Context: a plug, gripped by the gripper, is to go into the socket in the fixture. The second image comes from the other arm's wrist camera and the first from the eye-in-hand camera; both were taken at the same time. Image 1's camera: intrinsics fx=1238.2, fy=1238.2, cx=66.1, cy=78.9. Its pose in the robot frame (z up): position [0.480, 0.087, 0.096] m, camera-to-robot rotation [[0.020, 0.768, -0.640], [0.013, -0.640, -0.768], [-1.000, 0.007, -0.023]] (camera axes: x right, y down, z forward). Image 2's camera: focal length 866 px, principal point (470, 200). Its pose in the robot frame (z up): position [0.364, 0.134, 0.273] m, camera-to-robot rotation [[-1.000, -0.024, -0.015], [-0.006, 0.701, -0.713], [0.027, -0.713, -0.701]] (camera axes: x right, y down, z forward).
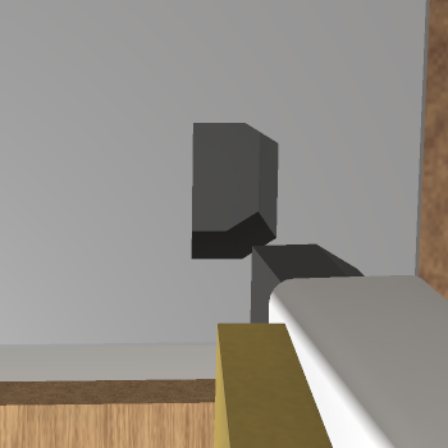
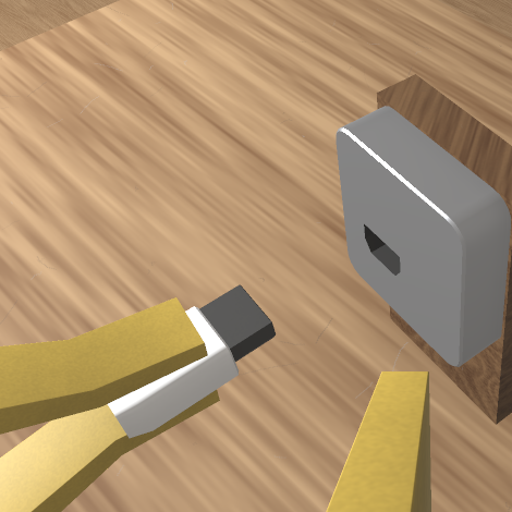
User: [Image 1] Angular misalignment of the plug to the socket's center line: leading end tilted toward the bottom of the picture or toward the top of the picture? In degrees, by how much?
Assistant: 1° up
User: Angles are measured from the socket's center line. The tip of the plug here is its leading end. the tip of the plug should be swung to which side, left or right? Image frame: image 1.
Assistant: right
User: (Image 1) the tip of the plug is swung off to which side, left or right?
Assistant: left
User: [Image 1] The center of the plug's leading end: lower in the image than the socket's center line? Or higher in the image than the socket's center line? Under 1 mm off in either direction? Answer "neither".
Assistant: lower
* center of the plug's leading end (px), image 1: (302, 330)
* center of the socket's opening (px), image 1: (234, 191)
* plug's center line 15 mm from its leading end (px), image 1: (349, 392)
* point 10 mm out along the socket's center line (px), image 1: (247, 211)
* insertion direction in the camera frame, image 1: [-0.02, -0.15, 0.99]
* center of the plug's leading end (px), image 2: (259, 313)
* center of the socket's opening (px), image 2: (382, 252)
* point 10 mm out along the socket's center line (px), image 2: (356, 267)
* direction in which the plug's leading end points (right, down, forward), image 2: [0.76, -0.49, 0.43]
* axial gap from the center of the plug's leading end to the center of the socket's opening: 41.9 mm
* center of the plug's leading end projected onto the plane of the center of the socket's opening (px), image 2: (375, 245)
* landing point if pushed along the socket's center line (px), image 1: (235, 218)
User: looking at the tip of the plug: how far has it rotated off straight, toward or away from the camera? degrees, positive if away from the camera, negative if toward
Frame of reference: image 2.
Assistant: -3°
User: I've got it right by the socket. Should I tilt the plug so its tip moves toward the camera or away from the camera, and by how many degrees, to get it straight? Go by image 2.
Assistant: Tip away from the camera, 3°
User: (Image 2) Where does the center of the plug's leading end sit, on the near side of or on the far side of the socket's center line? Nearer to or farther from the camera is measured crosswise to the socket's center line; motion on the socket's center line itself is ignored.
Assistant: far side
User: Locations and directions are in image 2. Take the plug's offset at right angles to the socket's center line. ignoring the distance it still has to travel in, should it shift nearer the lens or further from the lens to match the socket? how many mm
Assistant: nearer the lens, 2.3 mm
